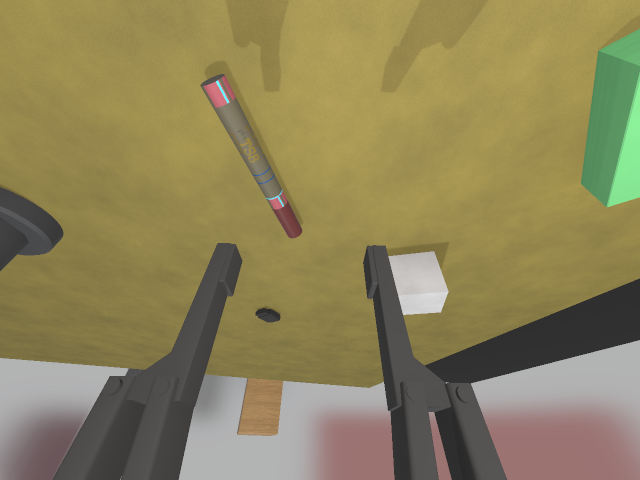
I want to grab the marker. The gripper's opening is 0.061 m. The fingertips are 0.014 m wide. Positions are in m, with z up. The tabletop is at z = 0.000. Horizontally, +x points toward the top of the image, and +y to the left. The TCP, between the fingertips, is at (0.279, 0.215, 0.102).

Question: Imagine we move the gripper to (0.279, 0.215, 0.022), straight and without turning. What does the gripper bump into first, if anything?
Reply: Nothing

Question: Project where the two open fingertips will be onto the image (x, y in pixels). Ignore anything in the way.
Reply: (265, 161) and (353, 162)

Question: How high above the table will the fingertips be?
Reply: 0.022 m

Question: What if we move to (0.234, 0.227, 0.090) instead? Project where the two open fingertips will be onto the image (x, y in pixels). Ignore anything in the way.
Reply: (243, 278) and (335, 280)

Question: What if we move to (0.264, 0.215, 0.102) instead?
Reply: (246, 268) and (361, 270)

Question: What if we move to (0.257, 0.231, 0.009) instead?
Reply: (254, 176) and (330, 176)

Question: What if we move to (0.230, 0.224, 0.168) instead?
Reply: (213, 427) and (344, 430)
